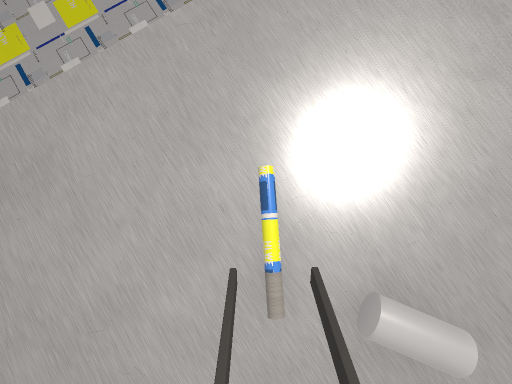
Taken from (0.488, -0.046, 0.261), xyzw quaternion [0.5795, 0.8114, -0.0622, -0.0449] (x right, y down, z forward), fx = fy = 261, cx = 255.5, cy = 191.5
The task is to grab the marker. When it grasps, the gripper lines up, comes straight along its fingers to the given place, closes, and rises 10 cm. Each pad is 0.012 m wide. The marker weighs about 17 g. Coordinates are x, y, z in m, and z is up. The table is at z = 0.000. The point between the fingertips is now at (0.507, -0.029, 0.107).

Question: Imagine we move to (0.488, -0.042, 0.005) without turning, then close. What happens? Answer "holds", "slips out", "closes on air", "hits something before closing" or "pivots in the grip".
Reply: holds

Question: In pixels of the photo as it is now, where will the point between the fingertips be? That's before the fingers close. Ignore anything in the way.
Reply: (259, 234)

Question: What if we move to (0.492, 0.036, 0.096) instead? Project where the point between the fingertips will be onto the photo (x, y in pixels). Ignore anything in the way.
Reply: (381, 283)

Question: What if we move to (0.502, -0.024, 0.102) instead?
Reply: (282, 268)

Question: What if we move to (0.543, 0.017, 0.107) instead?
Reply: (332, 368)

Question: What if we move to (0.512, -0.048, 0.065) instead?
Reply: (242, 263)

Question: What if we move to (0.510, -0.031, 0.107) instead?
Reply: (267, 279)

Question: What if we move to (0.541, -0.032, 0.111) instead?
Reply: (248, 336)

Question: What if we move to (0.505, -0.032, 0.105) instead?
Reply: (269, 268)

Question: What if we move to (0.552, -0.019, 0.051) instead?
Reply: (261, 325)
